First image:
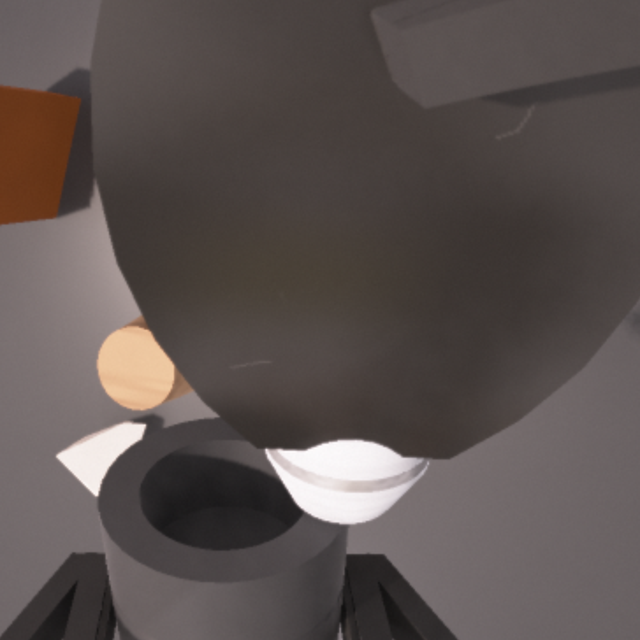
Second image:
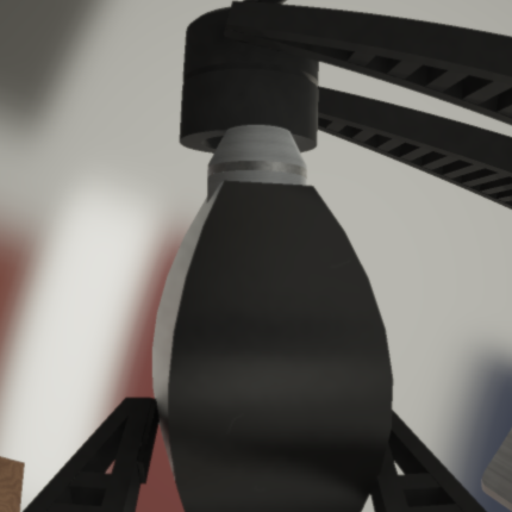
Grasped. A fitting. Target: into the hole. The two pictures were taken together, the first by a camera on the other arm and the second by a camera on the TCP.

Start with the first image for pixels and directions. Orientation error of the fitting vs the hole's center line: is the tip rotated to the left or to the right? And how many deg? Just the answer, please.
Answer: 2° left
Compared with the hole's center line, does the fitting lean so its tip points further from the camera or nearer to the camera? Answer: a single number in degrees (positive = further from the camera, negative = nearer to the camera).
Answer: 0
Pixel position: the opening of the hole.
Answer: [223, 491]
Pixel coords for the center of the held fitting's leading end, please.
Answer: [342, 487]
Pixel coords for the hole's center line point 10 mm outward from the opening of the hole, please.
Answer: [221, 413]
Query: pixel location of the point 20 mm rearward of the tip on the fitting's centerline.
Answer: [361, 322]
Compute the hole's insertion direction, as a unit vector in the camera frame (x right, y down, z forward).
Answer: [-0.02, 0.83, 0.55]
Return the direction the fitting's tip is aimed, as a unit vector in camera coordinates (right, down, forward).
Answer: [-0.05, 0.83, 0.55]
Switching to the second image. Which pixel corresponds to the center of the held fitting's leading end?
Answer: [258, 132]
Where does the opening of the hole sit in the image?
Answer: [248, 144]
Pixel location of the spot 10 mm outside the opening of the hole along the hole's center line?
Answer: [246, 195]
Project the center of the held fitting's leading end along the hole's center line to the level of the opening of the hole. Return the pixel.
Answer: [258, 131]
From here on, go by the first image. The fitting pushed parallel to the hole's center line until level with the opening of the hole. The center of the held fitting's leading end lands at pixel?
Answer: [342, 490]
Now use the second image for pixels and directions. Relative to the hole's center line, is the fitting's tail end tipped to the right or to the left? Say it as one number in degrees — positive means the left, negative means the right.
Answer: 0
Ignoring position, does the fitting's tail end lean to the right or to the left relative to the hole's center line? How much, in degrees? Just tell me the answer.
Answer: 0°
